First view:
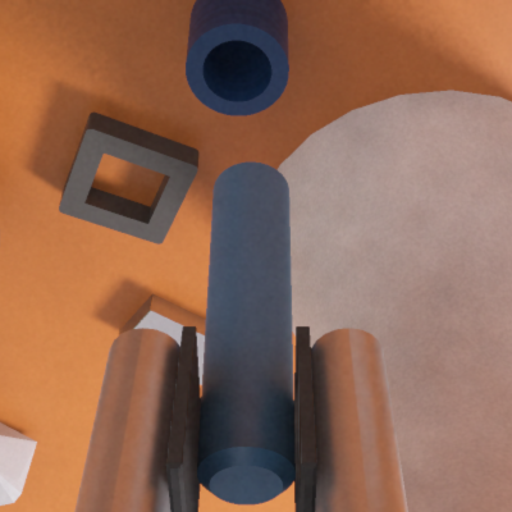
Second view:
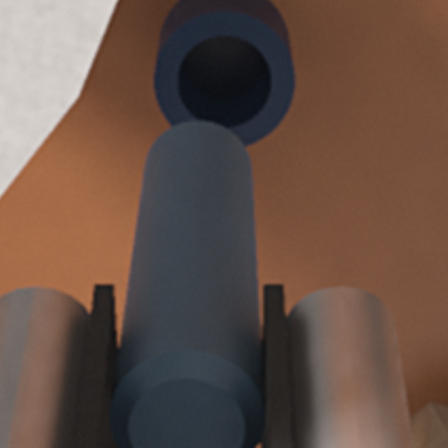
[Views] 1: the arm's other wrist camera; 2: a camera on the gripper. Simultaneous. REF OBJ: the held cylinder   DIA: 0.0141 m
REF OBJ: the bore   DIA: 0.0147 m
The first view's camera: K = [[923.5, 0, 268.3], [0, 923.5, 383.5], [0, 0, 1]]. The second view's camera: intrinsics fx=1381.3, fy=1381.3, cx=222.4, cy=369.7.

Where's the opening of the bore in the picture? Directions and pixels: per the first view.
(237, 72)
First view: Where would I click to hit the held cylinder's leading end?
(251, 186)
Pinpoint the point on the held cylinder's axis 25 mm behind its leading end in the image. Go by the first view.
(249, 281)
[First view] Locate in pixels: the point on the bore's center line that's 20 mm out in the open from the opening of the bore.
(235, 129)
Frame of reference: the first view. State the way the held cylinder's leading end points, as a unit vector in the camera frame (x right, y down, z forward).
[0.00, -0.78, 0.63]
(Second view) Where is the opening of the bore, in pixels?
(224, 82)
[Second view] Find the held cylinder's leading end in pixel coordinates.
(198, 168)
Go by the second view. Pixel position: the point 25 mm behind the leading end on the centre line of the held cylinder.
(194, 245)
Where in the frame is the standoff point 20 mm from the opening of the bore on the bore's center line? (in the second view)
(224, 124)
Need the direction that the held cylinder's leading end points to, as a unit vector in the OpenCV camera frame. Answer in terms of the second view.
[0.00, -0.48, 0.88]
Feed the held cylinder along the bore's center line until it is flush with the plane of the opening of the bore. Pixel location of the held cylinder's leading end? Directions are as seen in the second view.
(202, 82)
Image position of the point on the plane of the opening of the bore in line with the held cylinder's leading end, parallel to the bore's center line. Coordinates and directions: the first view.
(253, 72)
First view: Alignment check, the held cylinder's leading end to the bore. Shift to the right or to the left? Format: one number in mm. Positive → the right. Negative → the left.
-3
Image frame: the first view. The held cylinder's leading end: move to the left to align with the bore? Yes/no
yes
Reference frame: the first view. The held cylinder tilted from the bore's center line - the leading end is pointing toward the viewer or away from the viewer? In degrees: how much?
0 degrees
